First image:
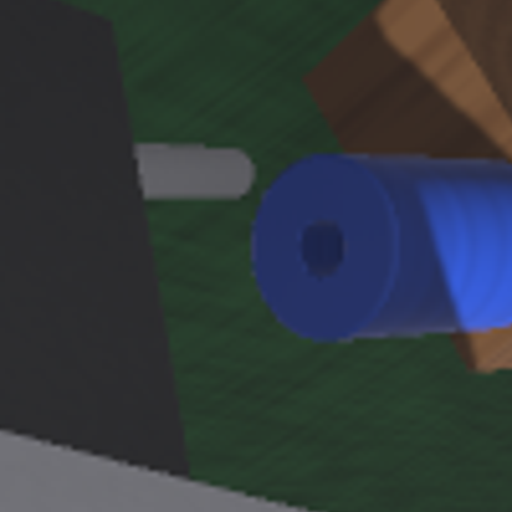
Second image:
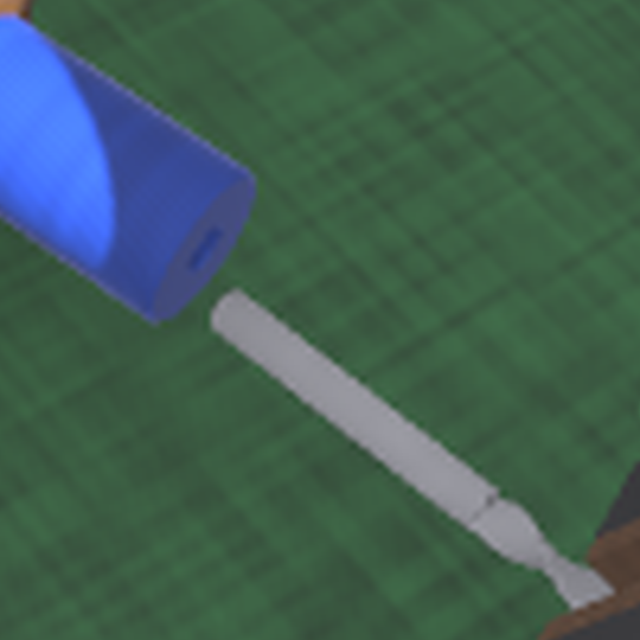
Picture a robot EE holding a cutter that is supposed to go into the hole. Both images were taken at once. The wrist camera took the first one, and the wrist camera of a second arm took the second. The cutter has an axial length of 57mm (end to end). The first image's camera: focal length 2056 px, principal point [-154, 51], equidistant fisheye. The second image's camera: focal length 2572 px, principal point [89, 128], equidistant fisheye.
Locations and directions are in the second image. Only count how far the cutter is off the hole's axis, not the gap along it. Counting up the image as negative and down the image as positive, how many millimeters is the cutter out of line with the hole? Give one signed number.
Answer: +2.7 mm
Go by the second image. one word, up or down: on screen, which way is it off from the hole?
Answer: down
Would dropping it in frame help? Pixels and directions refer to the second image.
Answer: No
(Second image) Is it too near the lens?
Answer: No
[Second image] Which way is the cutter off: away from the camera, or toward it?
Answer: away
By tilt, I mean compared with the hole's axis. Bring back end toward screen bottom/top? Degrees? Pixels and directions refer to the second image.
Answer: Toward screen top, 3°
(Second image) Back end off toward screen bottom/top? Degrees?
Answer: Toward screen bottom, 3°
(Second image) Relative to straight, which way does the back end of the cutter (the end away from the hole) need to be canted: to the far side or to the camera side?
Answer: Far side
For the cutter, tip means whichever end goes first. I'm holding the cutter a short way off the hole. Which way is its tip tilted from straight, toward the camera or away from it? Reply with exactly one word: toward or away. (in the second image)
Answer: away
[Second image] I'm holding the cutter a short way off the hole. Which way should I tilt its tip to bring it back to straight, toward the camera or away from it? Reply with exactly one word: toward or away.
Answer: toward
